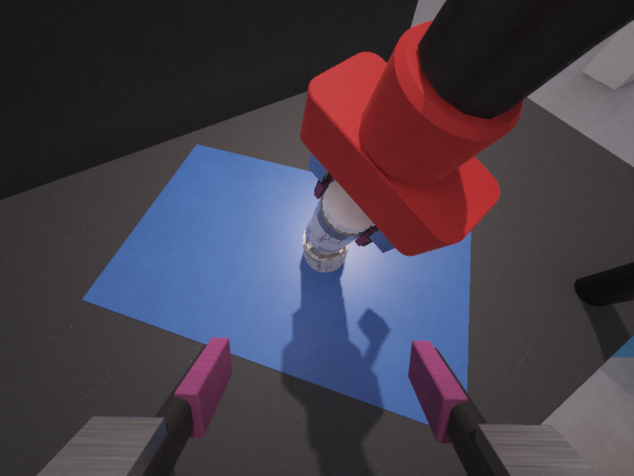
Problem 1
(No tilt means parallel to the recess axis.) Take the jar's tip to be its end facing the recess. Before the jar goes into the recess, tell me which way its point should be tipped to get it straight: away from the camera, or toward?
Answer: Toward
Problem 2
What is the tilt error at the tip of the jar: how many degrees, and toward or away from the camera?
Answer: 11° away from the camera
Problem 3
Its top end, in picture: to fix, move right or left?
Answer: left
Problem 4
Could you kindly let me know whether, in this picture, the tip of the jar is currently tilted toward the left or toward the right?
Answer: The tip is tilted toward the left.
